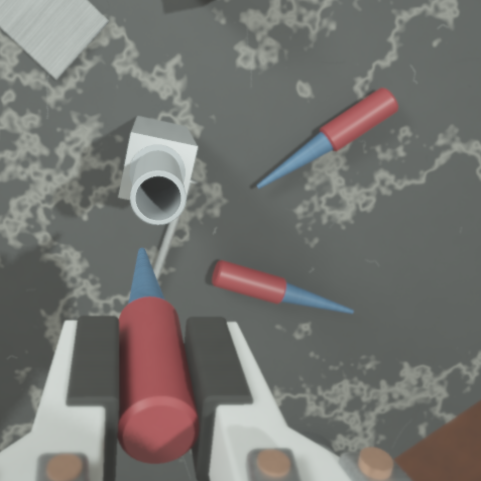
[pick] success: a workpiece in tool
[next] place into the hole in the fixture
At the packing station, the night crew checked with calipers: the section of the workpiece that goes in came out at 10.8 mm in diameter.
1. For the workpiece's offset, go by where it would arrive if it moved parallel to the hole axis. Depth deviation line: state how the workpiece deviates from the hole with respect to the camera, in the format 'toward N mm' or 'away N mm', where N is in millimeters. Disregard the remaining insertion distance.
away 15.9 mm

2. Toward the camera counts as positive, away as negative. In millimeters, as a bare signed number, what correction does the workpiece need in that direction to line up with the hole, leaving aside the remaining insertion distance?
15.9

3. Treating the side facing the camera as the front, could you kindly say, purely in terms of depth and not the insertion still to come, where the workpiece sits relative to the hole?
Behind it

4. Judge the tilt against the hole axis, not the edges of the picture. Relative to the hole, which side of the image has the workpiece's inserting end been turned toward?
Left

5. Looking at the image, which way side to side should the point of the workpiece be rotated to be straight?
Right

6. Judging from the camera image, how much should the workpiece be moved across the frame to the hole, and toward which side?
4.4 mm toward the right

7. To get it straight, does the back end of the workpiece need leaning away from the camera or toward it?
Toward the camera
